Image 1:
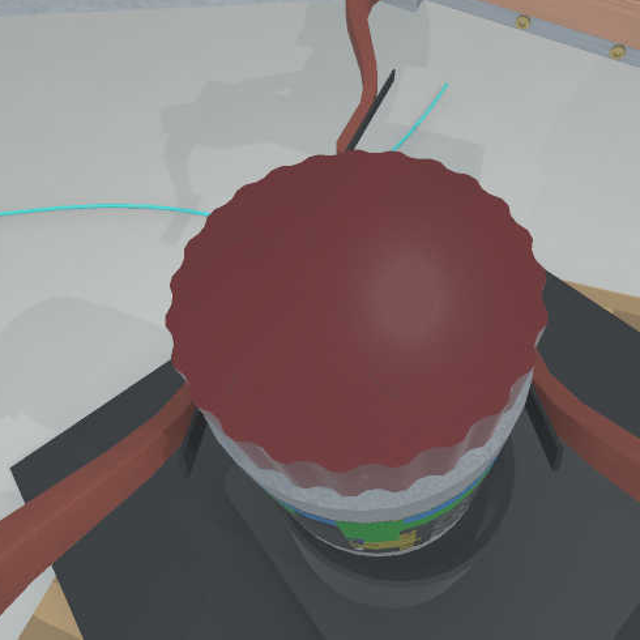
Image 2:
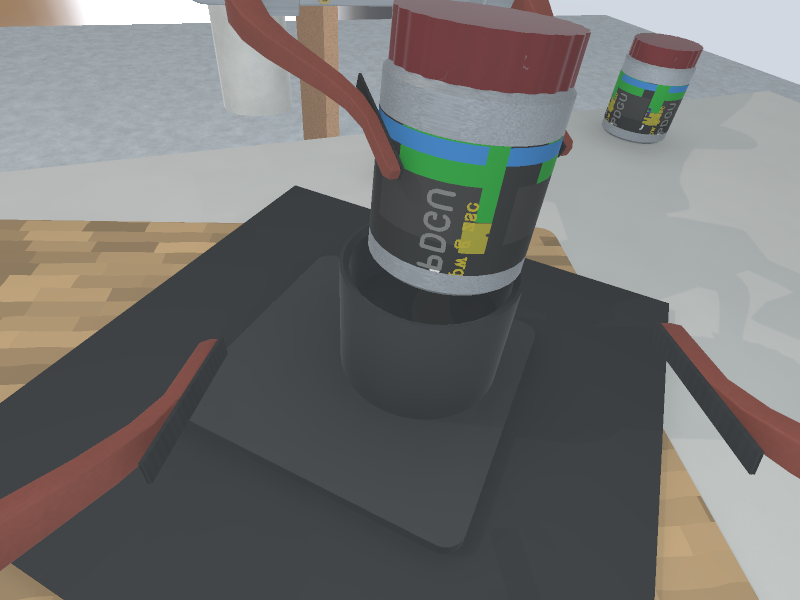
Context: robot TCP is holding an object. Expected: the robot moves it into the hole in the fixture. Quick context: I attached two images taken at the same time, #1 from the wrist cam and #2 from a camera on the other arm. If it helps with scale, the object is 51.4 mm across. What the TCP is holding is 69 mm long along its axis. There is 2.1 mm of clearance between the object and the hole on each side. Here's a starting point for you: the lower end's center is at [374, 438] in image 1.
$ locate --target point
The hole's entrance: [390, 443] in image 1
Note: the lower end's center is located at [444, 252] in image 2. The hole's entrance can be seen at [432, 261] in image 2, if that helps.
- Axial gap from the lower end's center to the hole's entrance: 3 mm
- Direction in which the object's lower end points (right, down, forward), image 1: [0.13, 0.55, 0.82]
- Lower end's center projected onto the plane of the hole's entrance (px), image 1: [373, 443]
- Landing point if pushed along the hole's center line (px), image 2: [443, 259]

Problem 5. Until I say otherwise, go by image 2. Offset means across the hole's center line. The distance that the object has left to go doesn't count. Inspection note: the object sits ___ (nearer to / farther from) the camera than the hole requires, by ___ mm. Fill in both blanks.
Farther from, 2 mm
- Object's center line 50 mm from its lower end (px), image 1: [359, 345]

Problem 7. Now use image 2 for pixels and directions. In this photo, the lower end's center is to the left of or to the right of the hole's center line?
Right

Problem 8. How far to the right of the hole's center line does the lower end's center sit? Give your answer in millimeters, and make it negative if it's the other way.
+4

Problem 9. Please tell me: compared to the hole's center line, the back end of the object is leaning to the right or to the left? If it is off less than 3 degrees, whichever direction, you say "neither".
neither

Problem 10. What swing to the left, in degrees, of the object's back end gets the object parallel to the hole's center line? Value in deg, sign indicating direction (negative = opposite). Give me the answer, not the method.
+1

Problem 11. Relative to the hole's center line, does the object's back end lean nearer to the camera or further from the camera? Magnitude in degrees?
Further, 5 degrees

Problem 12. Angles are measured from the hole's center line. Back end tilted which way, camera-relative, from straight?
Away from the camera.
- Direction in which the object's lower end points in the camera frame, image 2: [-0.11, 0.79, 0.60]
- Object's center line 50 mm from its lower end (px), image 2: [475, 96]
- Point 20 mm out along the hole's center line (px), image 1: [394, 410]

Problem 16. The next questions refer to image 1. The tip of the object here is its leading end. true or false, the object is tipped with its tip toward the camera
false

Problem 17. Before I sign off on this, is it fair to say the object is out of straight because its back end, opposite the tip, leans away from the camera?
No
